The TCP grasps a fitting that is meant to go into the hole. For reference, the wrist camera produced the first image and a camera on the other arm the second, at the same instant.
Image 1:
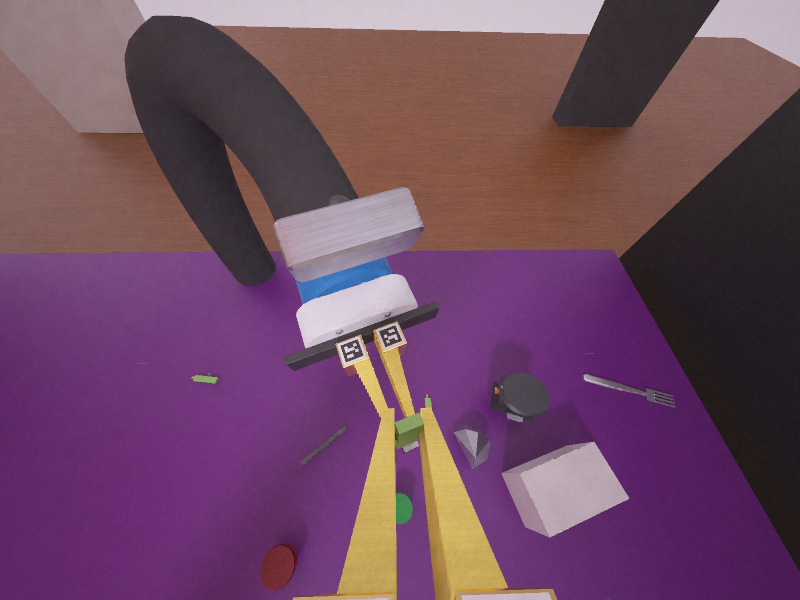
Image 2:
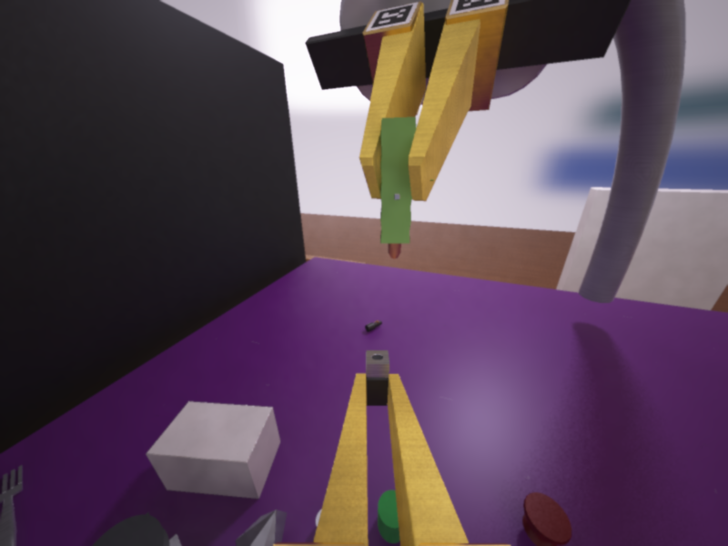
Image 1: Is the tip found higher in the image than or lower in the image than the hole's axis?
Lower

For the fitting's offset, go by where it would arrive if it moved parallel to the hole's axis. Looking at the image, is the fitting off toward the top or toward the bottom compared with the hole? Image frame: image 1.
It's off toward the bottom of the image.

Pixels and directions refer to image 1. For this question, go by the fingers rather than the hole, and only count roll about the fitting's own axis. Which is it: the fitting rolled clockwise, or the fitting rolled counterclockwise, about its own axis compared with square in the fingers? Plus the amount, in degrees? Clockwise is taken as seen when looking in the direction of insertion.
Can't tell exactly from this view: somewhere between 12° counterclockwise and 41° counterclockwise. A closer look or another angle would help.

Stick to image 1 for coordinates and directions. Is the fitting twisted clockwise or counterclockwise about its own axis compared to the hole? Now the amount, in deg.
Can't tell exactly from this view: probably between 14° clockwise and 14° counterclockwise. I'd look again from closer, or from another side.

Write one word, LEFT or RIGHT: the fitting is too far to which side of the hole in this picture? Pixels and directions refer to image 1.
LEFT

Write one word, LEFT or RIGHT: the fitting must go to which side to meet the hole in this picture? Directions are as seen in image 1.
RIGHT

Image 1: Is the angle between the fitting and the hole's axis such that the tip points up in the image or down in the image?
Down

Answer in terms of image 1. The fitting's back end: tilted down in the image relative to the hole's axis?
No
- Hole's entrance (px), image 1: (409, 442)
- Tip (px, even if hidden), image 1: (405, 442)
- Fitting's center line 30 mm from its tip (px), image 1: (408, 428)
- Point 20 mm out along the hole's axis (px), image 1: (411, 439)
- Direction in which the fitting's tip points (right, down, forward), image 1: [-0.02, 0.57, 0.82]
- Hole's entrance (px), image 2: (377, 357)
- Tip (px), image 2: (394, 257)
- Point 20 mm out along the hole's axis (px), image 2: (378, 313)
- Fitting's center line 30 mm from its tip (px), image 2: (397, 157)
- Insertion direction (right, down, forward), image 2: [0.00, 0.91, 0.41]
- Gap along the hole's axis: 41.0 mm
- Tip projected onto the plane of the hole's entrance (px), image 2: (388, 354)
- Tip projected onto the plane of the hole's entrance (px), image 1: (402, 448)
